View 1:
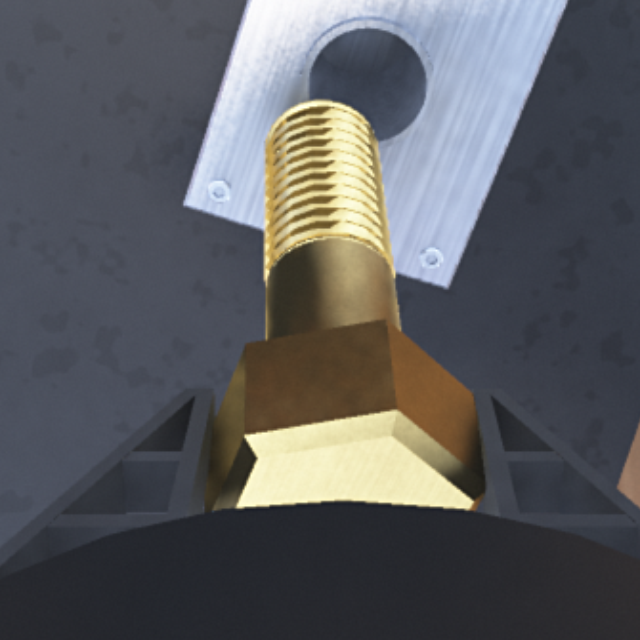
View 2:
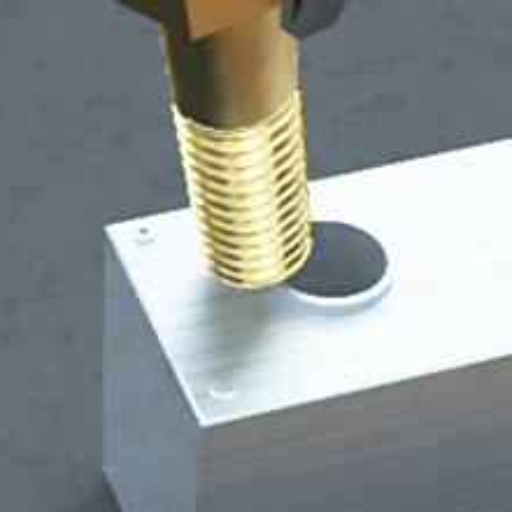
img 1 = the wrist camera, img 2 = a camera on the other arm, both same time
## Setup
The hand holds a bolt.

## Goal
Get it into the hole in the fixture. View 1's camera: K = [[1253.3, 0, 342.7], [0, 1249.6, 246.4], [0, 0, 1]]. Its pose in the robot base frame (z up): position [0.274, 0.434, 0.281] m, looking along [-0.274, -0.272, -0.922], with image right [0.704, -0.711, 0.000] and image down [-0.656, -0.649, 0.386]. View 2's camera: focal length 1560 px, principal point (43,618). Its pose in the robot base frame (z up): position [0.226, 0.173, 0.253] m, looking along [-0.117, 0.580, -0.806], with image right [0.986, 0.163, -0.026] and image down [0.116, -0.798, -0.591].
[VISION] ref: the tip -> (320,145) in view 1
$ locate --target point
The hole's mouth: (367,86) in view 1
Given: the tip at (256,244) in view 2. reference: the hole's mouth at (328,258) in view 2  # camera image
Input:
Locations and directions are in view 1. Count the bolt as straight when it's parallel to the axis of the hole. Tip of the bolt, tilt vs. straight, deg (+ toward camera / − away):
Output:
14.9°

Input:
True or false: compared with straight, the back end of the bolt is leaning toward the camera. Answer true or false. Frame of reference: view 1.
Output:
false

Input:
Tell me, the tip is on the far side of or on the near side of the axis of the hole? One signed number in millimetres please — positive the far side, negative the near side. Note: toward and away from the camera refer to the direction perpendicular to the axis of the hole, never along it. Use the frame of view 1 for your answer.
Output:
9.9

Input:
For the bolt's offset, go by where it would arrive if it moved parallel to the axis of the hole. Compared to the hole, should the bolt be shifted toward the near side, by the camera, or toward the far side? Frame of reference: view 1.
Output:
Toward the near side, 9.9 mm.

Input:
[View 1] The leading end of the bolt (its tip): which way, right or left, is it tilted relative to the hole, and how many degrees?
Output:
Left, 2.9°

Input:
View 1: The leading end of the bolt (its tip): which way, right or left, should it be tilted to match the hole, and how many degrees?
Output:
Right, 2.9°

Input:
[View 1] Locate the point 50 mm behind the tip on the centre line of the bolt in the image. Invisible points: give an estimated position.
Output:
(333,335)

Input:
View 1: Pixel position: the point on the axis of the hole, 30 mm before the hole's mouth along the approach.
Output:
(371,139)

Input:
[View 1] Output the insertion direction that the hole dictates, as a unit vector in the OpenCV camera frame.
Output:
[0.00, -0.39, 0.92]

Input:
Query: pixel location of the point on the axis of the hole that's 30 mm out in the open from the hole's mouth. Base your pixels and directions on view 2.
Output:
(351,112)

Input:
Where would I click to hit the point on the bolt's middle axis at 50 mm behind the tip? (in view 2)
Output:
(227,28)

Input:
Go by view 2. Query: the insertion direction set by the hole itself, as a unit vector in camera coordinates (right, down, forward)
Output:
[0.03, 0.59, 0.81]

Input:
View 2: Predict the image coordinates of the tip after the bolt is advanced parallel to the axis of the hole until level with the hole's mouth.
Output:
(254,256)

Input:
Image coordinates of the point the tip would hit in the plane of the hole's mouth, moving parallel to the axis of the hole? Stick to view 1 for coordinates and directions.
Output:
(321,140)
